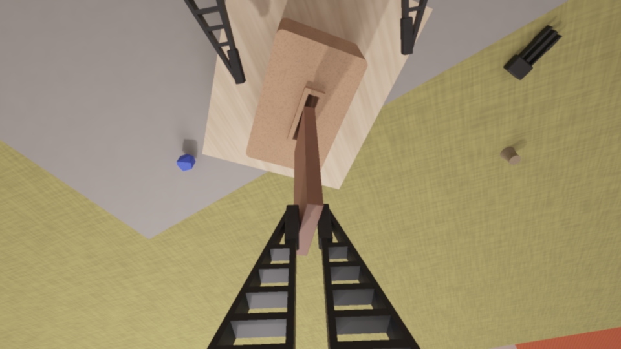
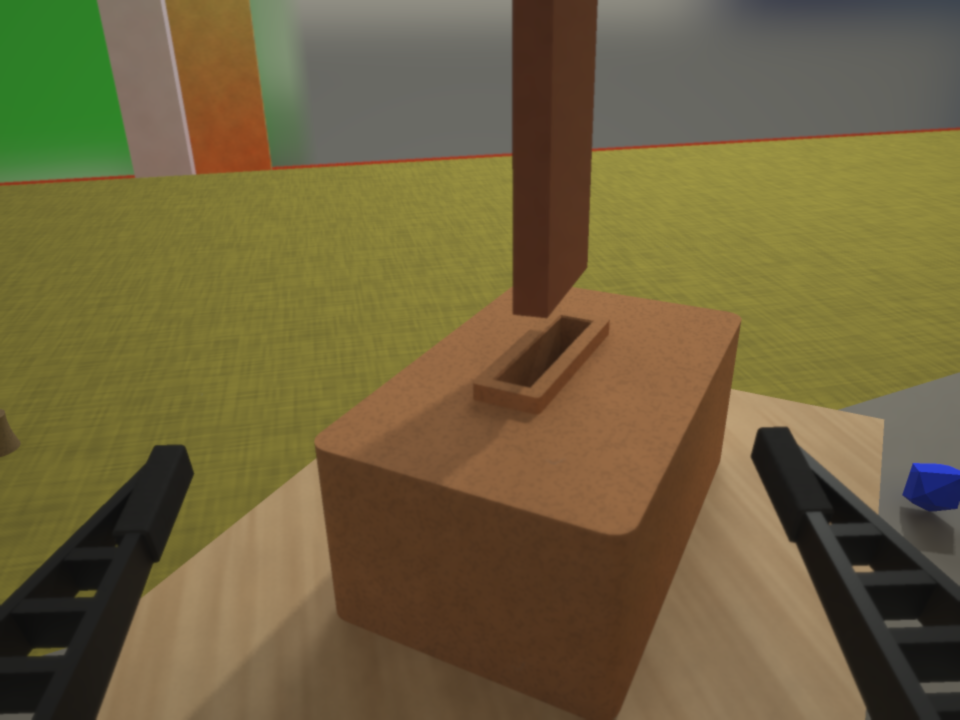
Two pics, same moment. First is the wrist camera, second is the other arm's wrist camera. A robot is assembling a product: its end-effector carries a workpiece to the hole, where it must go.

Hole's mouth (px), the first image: [305, 119]
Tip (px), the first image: [304, 130]
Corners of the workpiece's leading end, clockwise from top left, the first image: [303, 106], [314, 107], [304, 152], [294, 151]
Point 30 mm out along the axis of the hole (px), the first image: [305, 142]
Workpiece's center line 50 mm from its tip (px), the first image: [305, 182]
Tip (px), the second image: [553, 289]
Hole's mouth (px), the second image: [547, 347]
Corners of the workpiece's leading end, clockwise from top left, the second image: [557, 266], [587, 268], [547, 318], [512, 315]
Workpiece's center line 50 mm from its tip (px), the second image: [559, 15]
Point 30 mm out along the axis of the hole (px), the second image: [550, 202]
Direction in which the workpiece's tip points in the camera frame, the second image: [0.02, 0.92, 0.39]
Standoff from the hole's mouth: 12 mm
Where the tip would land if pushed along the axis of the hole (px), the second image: [551, 343]
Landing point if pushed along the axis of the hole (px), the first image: [304, 122]

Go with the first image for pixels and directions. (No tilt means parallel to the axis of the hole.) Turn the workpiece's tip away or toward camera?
away

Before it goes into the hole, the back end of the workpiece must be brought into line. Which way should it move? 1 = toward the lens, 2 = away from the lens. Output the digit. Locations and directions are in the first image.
1

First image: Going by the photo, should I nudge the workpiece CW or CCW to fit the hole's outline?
Nudge it 7.5° CW.

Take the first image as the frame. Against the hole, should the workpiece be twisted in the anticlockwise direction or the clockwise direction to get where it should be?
clockwise

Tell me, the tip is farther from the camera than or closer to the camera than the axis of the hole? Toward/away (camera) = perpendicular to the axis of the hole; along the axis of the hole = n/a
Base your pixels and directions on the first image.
Farther

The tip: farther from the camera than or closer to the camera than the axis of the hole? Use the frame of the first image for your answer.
Farther

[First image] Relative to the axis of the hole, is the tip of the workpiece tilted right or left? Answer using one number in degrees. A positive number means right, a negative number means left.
-0.6

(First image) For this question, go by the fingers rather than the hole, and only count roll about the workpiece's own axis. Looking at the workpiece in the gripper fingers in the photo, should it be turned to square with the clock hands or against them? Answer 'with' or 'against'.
against

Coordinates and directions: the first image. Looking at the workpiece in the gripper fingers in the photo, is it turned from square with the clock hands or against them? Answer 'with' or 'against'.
with

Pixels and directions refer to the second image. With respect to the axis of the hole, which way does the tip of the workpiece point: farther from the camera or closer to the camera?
Closer

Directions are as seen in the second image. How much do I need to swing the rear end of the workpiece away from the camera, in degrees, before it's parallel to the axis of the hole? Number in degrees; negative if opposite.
-2.9
